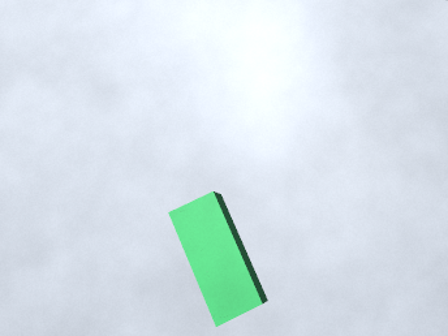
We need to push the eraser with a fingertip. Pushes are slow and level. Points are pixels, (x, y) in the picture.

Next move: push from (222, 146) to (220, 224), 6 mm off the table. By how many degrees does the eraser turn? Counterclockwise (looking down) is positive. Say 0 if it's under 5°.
0

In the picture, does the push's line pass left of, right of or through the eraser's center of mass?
Through it

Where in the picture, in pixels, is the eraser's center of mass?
(218, 257)

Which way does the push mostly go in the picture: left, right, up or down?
down
